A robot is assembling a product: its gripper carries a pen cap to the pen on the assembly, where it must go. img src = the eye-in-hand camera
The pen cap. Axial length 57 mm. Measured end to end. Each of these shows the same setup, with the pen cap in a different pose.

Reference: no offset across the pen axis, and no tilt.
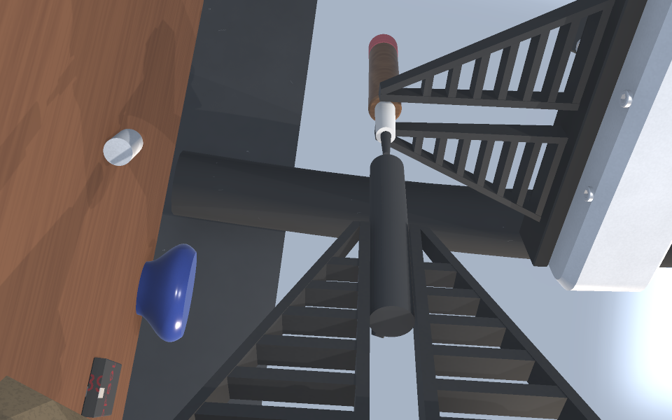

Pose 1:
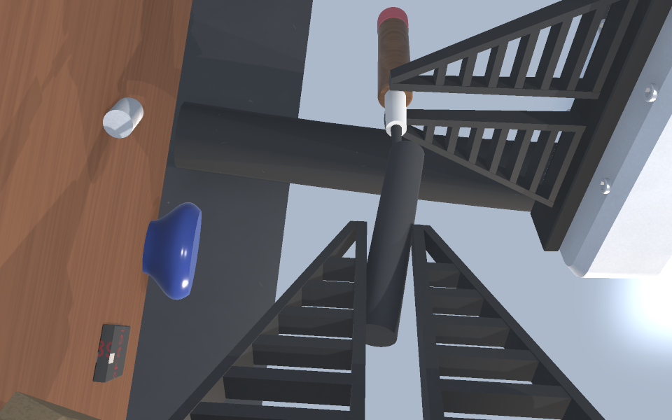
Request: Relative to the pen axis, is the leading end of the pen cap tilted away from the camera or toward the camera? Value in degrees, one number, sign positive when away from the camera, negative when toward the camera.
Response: -5
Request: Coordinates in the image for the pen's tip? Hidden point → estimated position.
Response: (397, 152)
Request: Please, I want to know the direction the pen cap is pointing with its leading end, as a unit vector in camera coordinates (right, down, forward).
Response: [0.20, -0.75, 0.63]

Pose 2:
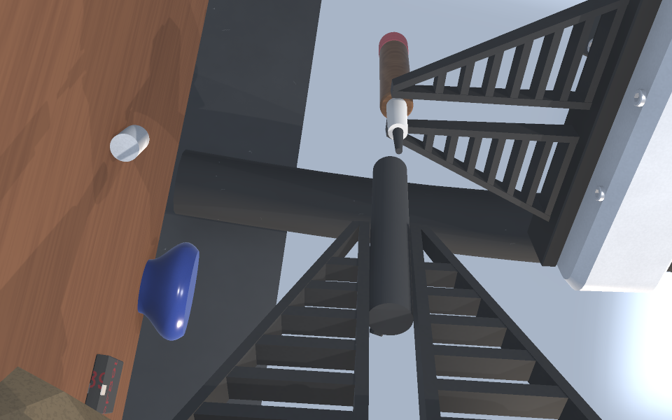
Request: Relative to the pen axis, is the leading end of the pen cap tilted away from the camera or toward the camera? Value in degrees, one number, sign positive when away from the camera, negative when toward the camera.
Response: 1
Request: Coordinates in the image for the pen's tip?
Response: (398, 151)
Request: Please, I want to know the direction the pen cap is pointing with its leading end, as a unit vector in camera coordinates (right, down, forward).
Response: [0.07, -0.60, 0.80]

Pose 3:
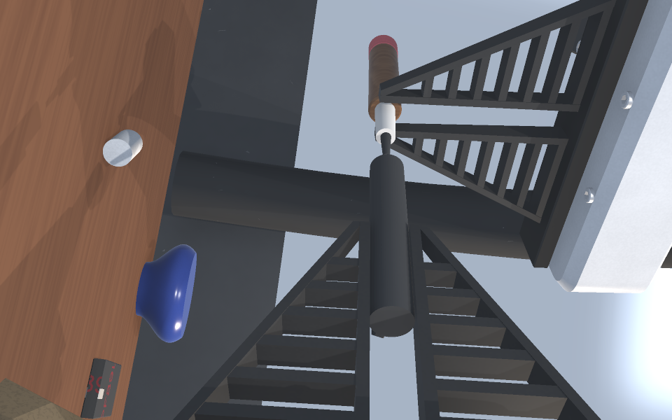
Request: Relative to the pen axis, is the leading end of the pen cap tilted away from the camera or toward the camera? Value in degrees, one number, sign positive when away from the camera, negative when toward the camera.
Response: 0
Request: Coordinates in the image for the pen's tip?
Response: (386, 156)
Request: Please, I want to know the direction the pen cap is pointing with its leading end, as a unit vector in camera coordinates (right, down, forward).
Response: [0.05, -0.62, 0.78]

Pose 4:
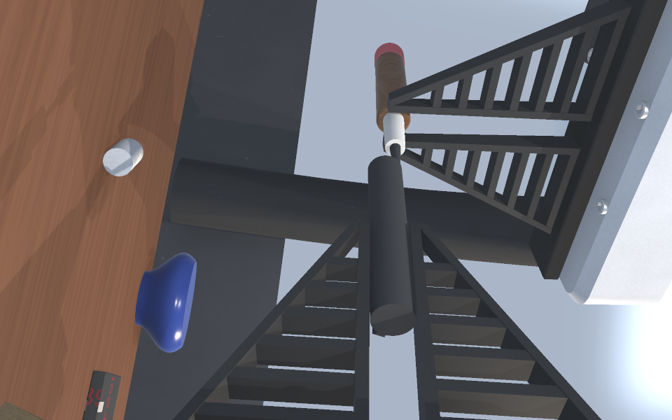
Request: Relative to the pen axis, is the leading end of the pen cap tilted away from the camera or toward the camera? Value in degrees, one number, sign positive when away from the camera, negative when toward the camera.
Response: 1
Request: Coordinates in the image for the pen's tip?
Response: (396, 168)
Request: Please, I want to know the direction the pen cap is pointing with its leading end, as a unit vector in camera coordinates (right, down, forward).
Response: [0.04, -0.61, 0.79]
